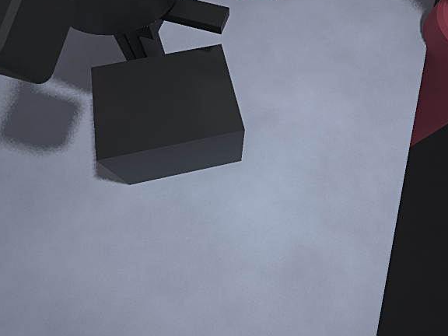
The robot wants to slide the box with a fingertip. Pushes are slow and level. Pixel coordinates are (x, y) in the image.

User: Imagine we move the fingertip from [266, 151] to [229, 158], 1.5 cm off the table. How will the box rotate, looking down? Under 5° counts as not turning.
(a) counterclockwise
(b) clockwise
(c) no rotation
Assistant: b
